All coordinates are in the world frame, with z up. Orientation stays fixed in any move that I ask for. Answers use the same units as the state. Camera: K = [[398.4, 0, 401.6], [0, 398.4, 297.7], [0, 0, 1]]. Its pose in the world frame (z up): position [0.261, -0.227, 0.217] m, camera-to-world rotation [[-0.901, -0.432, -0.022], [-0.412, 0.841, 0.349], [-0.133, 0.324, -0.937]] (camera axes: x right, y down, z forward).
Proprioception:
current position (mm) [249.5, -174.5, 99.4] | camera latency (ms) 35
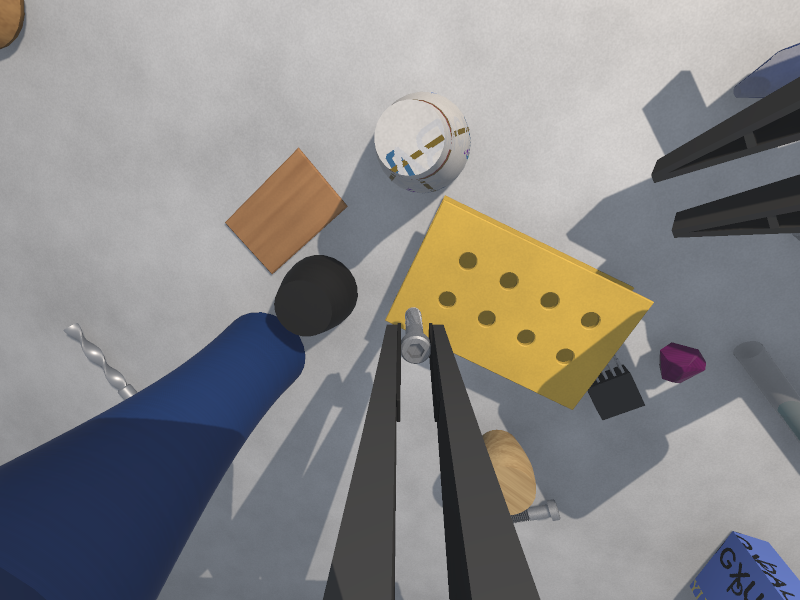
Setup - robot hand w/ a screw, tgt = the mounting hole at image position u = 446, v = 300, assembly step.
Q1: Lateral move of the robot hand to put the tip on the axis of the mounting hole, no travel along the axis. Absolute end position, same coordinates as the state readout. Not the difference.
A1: [239.5, -181.4, 99.4]
